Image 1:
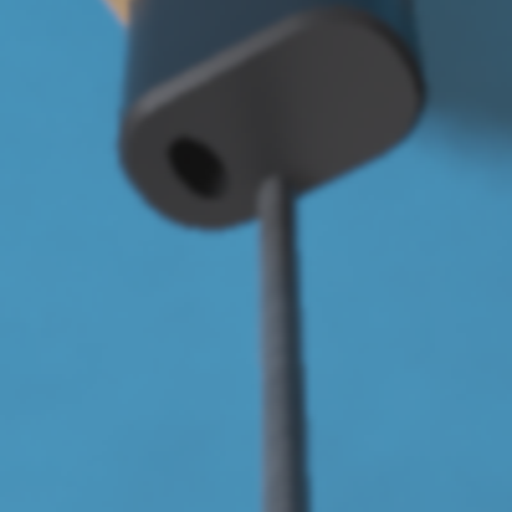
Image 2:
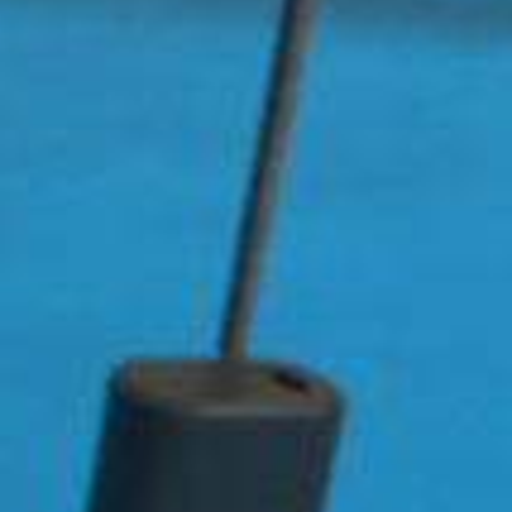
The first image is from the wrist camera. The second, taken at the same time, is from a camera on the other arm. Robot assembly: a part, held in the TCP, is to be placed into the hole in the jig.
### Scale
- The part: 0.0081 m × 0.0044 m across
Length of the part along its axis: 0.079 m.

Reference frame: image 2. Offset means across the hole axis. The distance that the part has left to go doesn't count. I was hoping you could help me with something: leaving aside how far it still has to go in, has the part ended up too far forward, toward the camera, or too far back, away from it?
back

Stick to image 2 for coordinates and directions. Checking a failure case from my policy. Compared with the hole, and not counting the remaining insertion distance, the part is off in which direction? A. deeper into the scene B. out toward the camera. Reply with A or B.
A

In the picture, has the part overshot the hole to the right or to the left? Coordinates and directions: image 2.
It has overshot to the left.

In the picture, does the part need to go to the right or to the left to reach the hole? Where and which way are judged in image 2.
It needs to go to the right.
